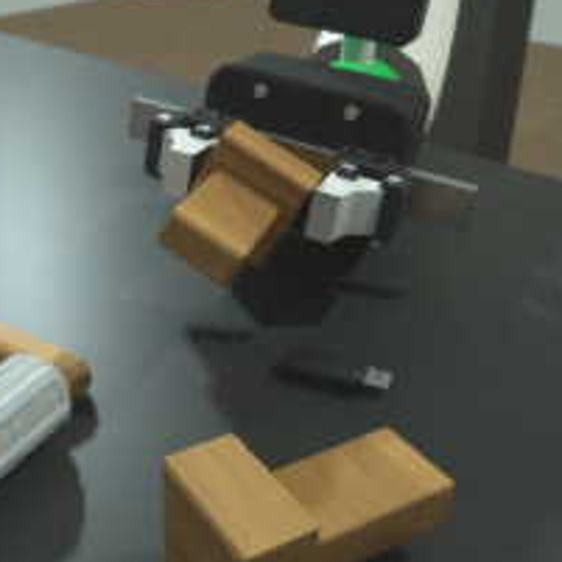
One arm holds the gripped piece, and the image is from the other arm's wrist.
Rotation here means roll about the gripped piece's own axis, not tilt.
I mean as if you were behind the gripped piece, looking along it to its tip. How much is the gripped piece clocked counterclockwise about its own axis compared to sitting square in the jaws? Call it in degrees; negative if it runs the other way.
20
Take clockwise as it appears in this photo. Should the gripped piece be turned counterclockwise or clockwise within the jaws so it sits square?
Counterclockwise
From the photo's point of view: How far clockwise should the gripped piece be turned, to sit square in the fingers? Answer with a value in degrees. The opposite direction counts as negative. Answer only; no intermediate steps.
-20
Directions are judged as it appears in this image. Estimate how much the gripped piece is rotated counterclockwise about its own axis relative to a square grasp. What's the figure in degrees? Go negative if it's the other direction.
-20
